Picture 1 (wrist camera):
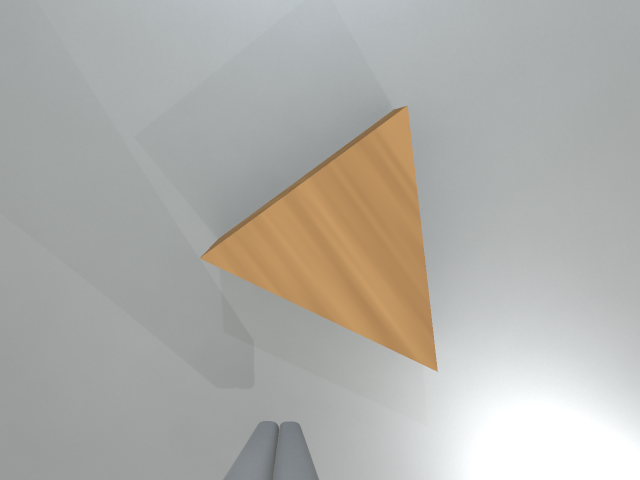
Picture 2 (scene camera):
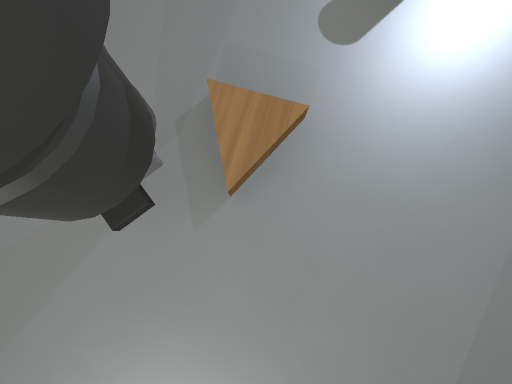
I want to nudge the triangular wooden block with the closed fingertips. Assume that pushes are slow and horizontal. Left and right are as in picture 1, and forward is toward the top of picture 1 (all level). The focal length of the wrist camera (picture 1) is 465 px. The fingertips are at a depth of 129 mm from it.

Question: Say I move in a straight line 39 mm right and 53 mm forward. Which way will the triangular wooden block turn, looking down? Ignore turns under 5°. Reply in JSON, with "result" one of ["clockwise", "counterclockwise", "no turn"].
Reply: {"result": "counterclockwise"}
